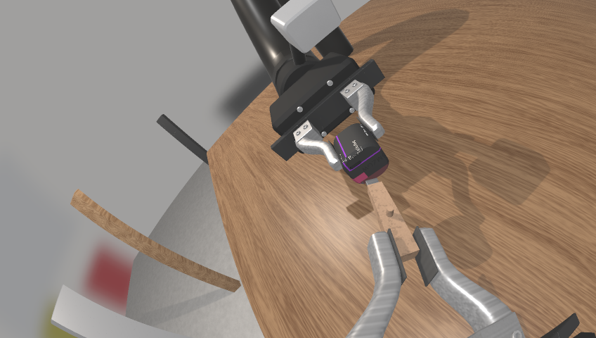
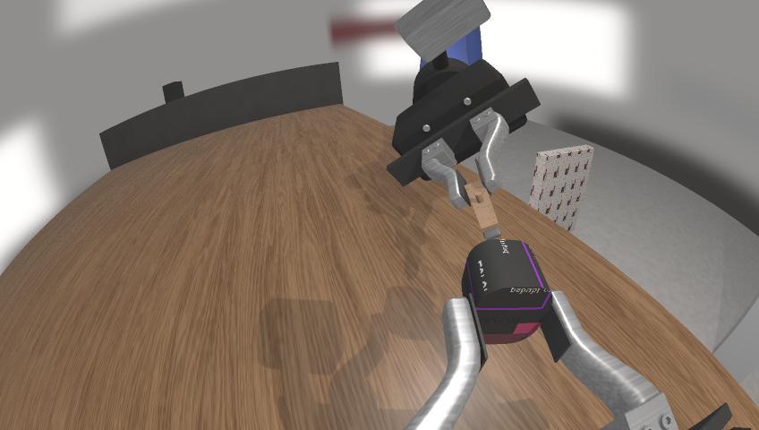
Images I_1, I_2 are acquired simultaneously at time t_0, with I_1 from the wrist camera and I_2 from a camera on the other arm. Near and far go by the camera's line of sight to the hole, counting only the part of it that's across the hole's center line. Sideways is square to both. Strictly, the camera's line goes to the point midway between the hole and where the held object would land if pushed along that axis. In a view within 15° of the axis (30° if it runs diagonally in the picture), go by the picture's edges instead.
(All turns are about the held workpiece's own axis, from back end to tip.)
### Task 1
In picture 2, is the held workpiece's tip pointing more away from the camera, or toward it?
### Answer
Toward
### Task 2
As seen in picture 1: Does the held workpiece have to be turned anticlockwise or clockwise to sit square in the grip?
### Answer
Clockwise
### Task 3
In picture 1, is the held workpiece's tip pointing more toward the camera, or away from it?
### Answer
Away
